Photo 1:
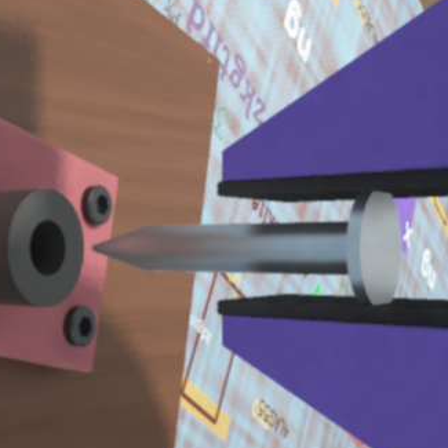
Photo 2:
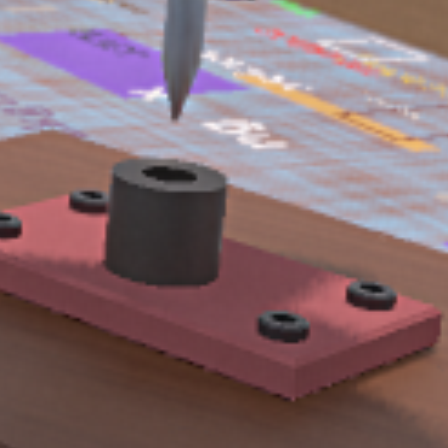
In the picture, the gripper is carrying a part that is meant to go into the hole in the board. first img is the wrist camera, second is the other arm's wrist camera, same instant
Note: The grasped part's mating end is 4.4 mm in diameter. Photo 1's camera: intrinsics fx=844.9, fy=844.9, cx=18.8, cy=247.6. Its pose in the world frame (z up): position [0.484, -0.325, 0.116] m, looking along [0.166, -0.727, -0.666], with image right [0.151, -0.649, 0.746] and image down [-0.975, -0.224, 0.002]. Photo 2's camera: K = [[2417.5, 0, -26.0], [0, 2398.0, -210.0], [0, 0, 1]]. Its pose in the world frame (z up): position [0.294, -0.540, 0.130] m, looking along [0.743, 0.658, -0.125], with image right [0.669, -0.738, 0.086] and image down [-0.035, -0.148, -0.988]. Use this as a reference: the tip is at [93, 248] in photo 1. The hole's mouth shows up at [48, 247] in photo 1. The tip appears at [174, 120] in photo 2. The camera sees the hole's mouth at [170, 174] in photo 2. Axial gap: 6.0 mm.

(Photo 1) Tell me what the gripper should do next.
It's lined up and straight, so slide it straight in.
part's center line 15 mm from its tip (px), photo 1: [230, 248]
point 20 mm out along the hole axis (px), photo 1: [219, 248]
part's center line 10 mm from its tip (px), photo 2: [184, 29]
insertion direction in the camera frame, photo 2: [-0.09, 0.99, 0.12]
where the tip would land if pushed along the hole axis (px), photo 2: [169, 174]
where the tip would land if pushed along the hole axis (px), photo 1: [47, 248]
